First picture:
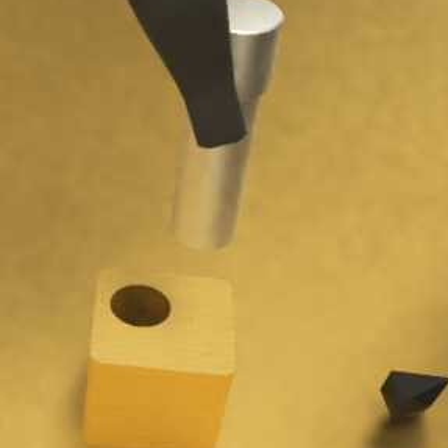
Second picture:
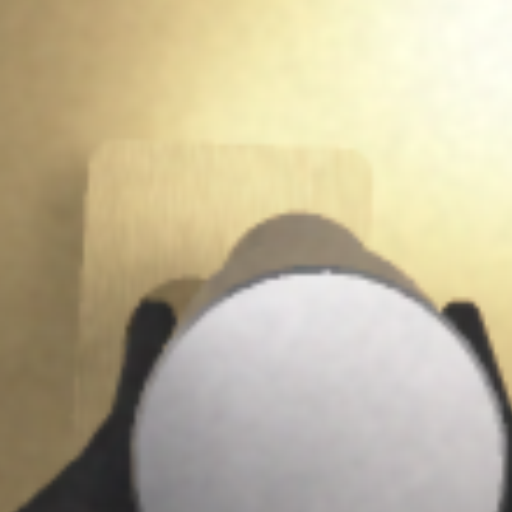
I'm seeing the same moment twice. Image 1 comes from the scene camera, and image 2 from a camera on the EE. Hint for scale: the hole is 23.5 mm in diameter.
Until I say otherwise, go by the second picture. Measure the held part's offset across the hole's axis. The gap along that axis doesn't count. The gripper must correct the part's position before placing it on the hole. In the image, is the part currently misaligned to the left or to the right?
To the right
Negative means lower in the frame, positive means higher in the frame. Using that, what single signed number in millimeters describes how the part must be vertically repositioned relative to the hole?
-15.2 mm
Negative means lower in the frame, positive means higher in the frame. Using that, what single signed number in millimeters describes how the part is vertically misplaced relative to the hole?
+15.2 mm
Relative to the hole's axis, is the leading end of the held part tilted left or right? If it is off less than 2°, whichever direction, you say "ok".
ok
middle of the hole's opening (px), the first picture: (140, 305)
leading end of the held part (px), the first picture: (202, 229)
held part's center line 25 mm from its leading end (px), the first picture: (212, 168)
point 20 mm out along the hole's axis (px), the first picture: (146, 266)
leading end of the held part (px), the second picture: (299, 294)
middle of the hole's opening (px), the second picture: (189, 345)
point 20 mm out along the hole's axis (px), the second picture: (182, 366)
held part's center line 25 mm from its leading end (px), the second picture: (302, 325)
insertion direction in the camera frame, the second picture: [-0.02, 0.17, 0.99]
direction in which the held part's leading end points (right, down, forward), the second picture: [0.00, 0.15, 0.99]
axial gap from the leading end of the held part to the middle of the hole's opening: 53.9 mm
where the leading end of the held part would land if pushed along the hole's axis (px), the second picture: (287, 257)
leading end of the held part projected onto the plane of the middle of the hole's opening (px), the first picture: (181, 341)
